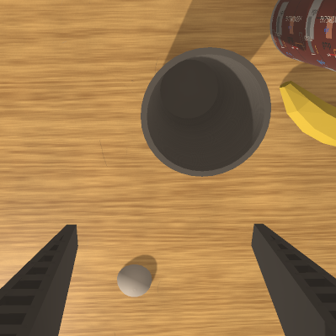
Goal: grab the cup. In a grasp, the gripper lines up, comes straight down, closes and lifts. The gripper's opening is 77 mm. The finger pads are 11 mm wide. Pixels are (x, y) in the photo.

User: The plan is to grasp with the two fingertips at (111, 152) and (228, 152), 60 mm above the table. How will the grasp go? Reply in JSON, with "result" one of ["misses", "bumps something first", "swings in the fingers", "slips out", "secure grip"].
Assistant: {"result": "bumps something first"}
